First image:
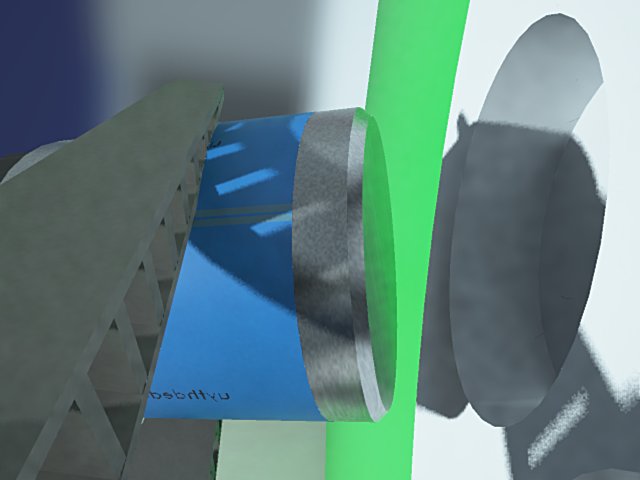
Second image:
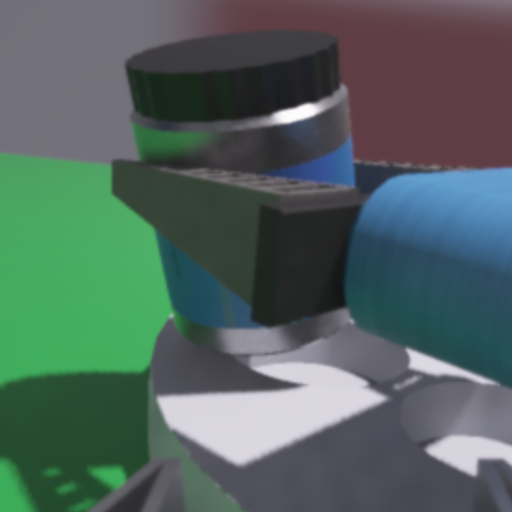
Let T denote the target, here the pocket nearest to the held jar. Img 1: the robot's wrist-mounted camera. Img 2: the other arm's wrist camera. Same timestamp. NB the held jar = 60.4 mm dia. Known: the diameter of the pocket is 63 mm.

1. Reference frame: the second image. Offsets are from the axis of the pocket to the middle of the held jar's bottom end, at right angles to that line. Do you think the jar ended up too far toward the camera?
Yes
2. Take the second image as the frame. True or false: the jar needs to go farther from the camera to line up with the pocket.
True
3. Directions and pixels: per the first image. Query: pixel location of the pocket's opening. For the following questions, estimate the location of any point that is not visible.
[501, 223]
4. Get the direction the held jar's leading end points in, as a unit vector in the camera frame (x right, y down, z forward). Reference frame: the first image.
[0.97, -0.06, -0.22]
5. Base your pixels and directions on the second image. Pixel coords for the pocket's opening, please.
[319, 347]
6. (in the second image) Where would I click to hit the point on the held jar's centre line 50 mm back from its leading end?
[247, 157]
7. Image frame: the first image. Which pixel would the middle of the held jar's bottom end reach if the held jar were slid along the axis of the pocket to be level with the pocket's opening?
[464, 271]
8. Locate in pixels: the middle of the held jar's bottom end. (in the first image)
[383, 261]
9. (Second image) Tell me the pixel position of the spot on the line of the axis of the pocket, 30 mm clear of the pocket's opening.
[328, 263]
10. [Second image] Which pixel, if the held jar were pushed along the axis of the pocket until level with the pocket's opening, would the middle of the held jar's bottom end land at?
[265, 353]
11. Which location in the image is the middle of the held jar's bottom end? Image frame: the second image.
[269, 307]
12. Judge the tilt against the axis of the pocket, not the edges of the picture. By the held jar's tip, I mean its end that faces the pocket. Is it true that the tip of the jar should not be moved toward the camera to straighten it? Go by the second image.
No
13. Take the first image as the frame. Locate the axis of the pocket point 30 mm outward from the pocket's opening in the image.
[317, 200]
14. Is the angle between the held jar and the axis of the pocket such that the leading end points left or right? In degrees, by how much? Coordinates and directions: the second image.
right, 11 degrees
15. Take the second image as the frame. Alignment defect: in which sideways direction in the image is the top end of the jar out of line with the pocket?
Left
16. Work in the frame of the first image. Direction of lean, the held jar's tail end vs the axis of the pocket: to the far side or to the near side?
far side
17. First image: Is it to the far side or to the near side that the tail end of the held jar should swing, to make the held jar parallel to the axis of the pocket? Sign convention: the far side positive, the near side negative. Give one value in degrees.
-12
